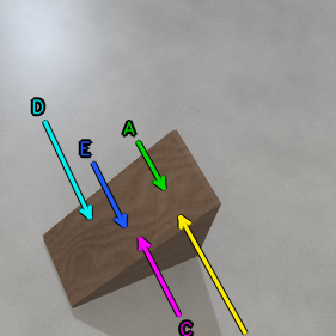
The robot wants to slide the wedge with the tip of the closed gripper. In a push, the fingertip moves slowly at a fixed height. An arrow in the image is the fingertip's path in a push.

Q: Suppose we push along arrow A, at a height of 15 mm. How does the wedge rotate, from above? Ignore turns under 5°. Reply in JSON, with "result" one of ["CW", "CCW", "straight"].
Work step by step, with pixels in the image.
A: The push goes from (138, 142) to (163, 187).
In the image, it goes mostly down.
The center of mass is at (140, 223).
The push's line passes right of the center of mass.
Pushing down, right of the center of mass, turns it clockwise.
Answer: {"result": "CW"}
